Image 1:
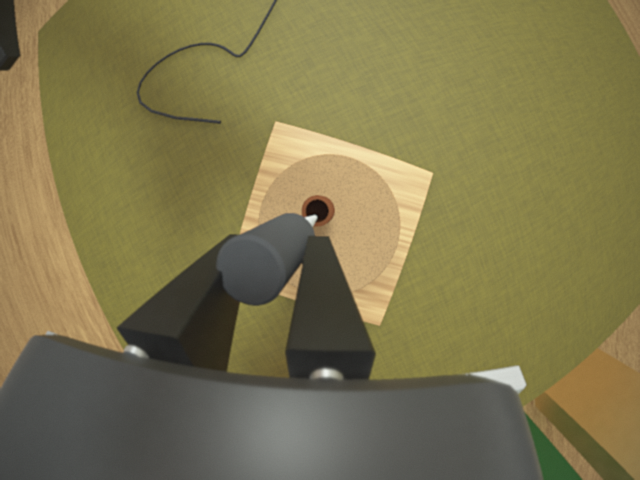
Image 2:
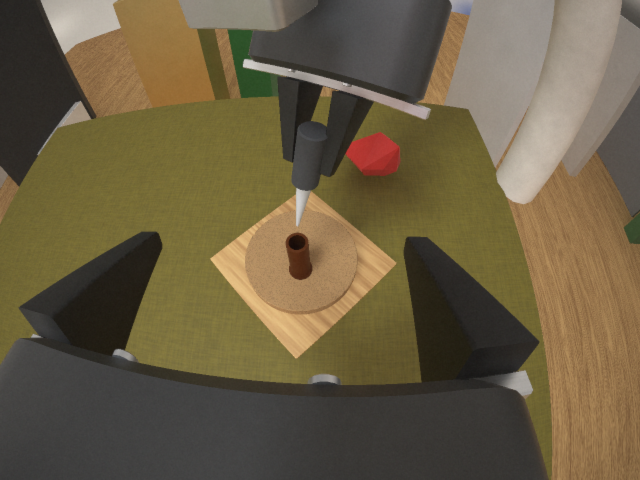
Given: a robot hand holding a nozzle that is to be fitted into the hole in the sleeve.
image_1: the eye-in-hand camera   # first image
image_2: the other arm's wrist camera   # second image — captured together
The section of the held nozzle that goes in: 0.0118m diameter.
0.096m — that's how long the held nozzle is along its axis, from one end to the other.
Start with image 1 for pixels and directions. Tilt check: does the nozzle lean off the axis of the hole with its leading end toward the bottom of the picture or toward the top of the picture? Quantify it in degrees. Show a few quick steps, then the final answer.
Leading end at [314, 217]
50 mm back along its center line: [292, 235]
If it were straight, that would be at [307, 221]
The difference has a component of 14.2 px toward the bottom of the picture
At about 2.57 px/mm, that's 14.2 / 2.57 = 5.5 mm
Its tail end leans asin(5.5 / 50) = 6° that way, so its leading end points toward the top of the picture
Answer: up, 6 degrees

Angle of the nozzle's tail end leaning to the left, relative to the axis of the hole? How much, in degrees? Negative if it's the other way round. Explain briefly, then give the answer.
Leading end at [314, 217]
50 mm back along its center line: [292, 235]
If it were straight, that would be at [307, 221]
The difference has a component of 15.3 px to the left
At about 2.56 px/mm, that's 15.3 / 2.56 = 6.0 mm
Its tail end leans asin(6.0 / 50) = 7° that way, so its leading end points to the right
Answer: 7

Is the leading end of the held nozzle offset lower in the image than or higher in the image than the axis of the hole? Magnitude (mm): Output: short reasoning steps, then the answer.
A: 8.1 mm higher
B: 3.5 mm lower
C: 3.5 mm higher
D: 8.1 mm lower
Leading end at [314, 217], hole at [317, 210]
Gap along the axis ≈ 22.8 mm
Pushed straight in, it lands at [316, 216]
Its miss has a component of 5.6 px toward the bottom of the picture
Scale that way ≈ 1.58 px/mm
Offset = 5.6 / 1.58 = 3.5 mm
Answer: B

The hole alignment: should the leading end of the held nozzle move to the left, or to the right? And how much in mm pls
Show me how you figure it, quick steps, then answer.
Leading end at [314, 217], hole at [317, 210]
Gap along the axis ≈ 22.8 mm
Pushed straight in, it lands at [316, 216]
Its miss has a component of 0.4 px to the left
Scale that way ≈ 1.58 px/mm
Offset = 0.4 / 1.58 = 0.3 mm
Answer: right, 0.3 mm
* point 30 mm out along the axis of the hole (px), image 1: [314, 211]
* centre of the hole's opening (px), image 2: [297, 242]
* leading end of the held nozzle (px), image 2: [297, 225]
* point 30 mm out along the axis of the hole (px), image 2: [294, 223]
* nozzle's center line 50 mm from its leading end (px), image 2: [304, 183]
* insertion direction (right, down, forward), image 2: [0.01, 0.51, 0.86]
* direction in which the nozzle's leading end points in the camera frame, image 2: [-0.15, 0.53, 0.83]
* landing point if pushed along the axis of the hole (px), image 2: [299, 239]
